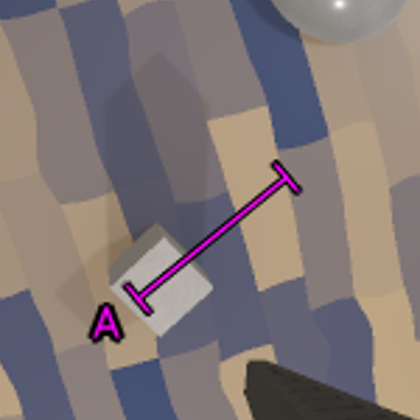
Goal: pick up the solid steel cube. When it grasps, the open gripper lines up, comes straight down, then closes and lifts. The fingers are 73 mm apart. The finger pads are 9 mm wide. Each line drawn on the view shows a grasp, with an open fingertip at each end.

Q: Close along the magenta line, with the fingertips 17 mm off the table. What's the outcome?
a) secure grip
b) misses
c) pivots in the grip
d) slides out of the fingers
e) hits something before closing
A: e
